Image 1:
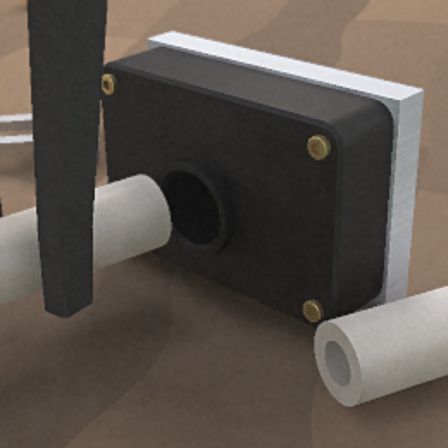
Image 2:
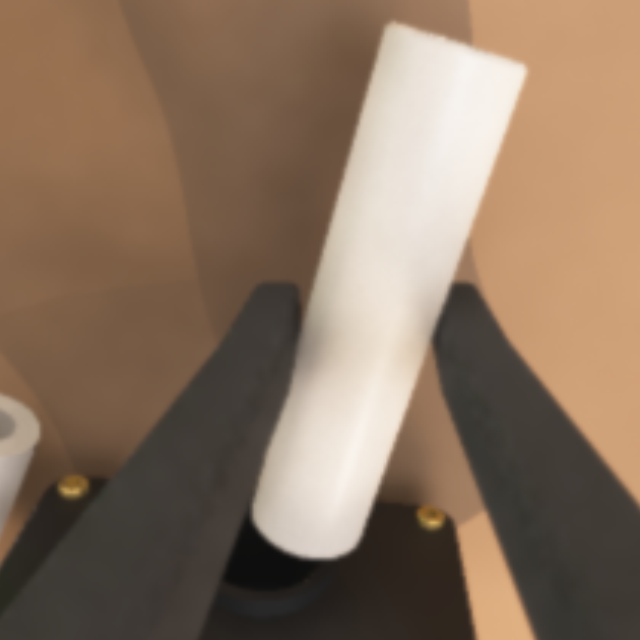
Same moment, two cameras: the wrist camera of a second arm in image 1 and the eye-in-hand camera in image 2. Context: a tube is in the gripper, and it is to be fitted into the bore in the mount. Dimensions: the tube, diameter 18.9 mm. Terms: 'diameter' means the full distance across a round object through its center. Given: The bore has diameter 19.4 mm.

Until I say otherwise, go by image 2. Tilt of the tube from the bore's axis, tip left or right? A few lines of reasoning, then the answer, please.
Tip at (307, 518)
50 mm back along its center line: (393, 246)
If it were straight, that would be at (336, 235)
The difference has a component of 58.1 px right
At about 6.99 px/mm, that's 58.1 / 6.99 = 8.3 mm
Its back end leans asin(8.3 / 50) = 10° that way, so its tip points left
Answer: Left
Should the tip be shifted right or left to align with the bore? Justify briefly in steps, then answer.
Tip at (307, 518), bore at (263, 546)
Gap along the axis ≈ 7.0 mm
Pushed straight in, it lands at (303, 550)
Its miss has a component of 40.2 px right
Scale that way ≈ 5.79 px/mm
Offset = 40.2 / 5.79 = 6.9 mm
Answer: Left
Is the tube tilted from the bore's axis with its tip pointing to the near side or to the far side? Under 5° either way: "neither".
neither
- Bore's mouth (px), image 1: (189, 210)
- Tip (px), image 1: (149, 210)
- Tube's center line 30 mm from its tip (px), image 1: (43, 246)
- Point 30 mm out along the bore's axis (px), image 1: (98, 253)
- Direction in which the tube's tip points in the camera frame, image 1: [0.82, -0.29, 0.50]
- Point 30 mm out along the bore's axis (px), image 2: (275, 395)
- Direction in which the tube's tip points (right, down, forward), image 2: [-0.28, 0.88, 0.40]
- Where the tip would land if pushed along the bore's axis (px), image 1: (169, 201)
